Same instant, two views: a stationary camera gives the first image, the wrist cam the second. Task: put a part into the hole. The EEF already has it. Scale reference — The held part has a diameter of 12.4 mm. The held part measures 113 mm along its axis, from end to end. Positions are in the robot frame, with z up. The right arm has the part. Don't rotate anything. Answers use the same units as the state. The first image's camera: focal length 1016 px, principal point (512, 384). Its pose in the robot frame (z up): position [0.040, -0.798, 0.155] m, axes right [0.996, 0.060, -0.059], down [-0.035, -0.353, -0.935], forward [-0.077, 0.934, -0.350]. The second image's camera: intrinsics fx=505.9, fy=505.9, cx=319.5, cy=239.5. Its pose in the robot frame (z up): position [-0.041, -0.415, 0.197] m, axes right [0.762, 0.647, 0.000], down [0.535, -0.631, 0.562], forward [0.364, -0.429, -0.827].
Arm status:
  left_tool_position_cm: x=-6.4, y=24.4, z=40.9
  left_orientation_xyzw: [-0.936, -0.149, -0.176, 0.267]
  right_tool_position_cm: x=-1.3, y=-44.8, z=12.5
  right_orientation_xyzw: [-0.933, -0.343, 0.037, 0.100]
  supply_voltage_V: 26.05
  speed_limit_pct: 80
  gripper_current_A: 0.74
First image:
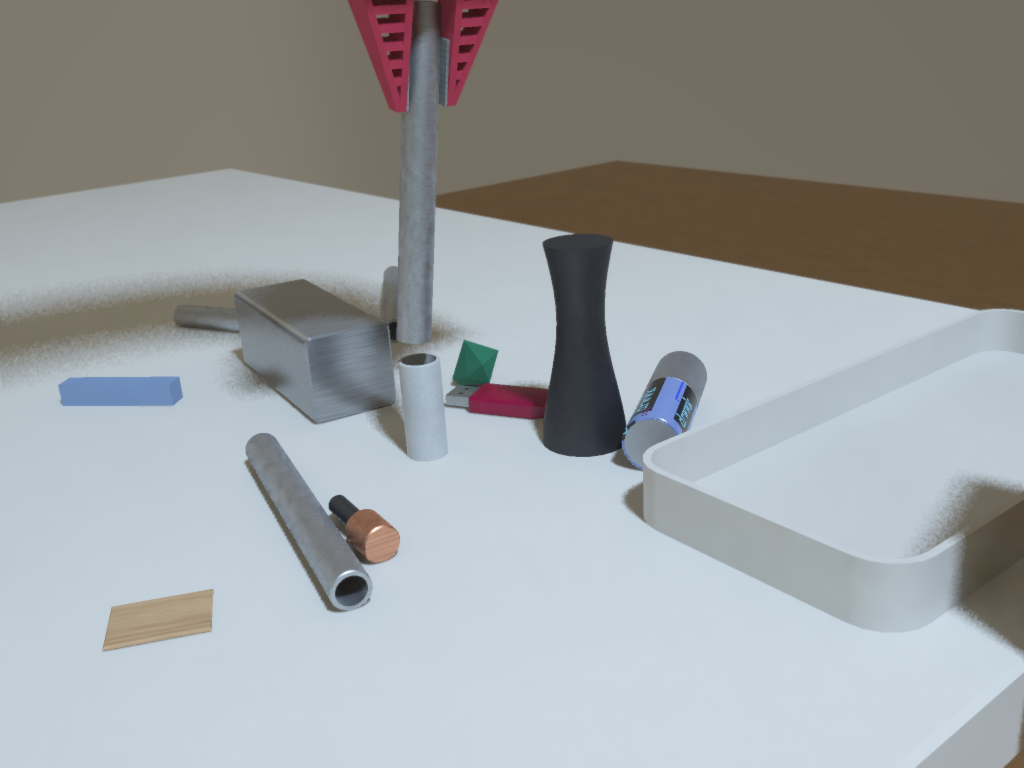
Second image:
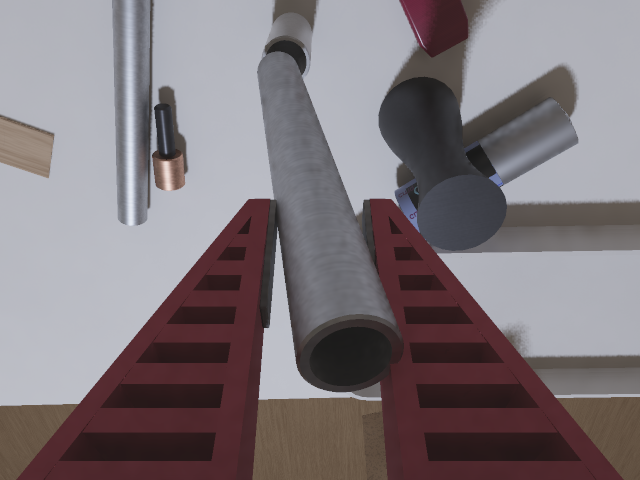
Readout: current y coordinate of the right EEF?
-44.8 cm

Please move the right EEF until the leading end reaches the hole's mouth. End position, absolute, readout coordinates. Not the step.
x=-1.2, y=-44.6, z=11.7

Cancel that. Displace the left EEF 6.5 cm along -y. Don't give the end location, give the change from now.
x=0.0, y=-6.5, z=0.0
